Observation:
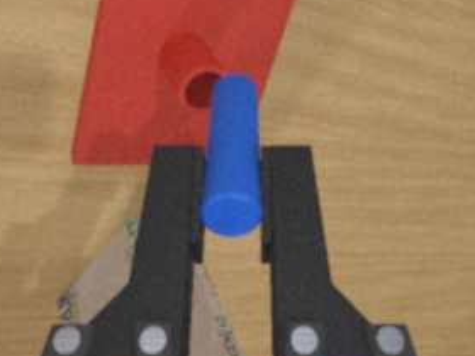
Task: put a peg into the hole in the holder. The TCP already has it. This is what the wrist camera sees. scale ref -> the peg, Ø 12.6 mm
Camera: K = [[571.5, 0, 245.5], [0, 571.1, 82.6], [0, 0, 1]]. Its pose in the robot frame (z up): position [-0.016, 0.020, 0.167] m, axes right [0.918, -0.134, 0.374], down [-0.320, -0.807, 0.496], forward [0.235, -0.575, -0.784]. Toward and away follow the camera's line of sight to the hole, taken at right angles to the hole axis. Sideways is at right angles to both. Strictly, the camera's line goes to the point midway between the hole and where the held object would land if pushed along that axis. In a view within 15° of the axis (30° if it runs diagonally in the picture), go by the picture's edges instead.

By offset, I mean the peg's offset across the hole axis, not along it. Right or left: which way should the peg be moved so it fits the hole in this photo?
left
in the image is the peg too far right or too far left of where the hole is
too far right
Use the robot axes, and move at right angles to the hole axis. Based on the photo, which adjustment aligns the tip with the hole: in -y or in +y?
-y
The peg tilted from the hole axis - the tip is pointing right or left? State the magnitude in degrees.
Right, 19 deg
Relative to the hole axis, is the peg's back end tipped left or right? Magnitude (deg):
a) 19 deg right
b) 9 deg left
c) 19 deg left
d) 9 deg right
c
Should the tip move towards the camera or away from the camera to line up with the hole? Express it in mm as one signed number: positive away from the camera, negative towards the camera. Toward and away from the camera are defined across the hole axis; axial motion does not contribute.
3
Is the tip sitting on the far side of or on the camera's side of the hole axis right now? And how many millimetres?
Camera's side, 3 mm
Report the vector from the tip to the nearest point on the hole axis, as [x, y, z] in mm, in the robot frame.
[-5.5, -5.2, 0.0]
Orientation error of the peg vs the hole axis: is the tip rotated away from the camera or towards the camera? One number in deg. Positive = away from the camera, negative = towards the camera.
11
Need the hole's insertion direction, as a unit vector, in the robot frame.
[0.00, 0.00, -1.00]
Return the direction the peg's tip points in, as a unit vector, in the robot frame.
[0.37, -0.08, -0.93]
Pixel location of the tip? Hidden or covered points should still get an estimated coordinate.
(235, 91)
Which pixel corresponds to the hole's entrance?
(205, 90)
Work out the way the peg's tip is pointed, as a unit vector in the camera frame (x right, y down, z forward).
[0.00, -0.52, 0.86]
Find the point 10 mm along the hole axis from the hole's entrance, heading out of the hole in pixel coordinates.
(216, 108)
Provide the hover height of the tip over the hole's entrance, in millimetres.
12 mm
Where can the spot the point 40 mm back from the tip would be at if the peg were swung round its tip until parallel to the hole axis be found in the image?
(299, 183)
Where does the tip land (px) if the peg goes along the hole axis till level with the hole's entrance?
(219, 70)
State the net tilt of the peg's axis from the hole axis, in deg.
22 deg
